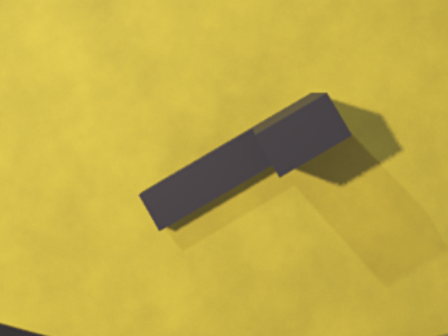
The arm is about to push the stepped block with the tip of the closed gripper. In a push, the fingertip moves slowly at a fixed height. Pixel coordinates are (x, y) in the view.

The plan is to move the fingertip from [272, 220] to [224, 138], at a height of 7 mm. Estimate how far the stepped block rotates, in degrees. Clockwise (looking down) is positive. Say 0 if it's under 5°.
36
